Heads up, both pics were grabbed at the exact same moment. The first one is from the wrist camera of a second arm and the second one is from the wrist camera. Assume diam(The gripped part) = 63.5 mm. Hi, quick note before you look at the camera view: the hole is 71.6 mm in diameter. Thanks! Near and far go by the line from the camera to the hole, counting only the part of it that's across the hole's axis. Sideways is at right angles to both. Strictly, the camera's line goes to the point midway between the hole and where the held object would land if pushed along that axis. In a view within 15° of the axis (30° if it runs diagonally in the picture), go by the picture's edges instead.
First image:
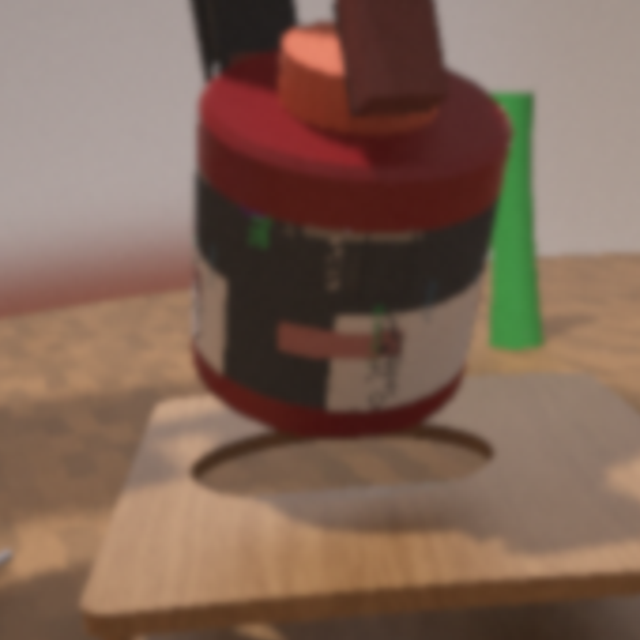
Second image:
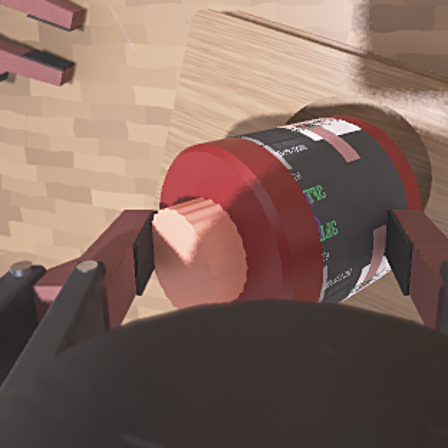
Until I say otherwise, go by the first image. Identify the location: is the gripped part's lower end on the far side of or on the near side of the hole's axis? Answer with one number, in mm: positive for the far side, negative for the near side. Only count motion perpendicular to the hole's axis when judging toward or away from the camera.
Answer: 5.3
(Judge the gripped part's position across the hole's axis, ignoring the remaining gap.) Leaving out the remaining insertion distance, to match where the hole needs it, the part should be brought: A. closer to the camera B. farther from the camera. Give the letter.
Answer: A
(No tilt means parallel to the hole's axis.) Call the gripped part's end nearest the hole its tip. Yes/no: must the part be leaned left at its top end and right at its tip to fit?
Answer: yes
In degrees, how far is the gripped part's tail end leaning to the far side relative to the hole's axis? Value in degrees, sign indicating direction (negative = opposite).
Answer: -26
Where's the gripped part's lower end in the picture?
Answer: [327, 358]
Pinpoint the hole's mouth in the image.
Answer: [341, 456]
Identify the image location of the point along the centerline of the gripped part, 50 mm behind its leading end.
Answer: [349, 172]
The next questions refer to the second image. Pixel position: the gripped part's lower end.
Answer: [350, 195]
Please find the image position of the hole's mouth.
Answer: [346, 176]
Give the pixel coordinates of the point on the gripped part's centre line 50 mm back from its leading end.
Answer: [255, 232]
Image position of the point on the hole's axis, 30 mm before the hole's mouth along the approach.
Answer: [332, 199]
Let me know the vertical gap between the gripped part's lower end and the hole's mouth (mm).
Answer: 22.7 mm
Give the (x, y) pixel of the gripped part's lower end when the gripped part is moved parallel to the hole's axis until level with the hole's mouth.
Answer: [359, 177]
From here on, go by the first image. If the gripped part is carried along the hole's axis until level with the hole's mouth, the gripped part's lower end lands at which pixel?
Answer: [334, 451]
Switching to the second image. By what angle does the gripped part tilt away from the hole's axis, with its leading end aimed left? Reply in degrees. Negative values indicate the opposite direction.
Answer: -25
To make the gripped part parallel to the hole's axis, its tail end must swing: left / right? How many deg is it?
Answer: Right, 25°
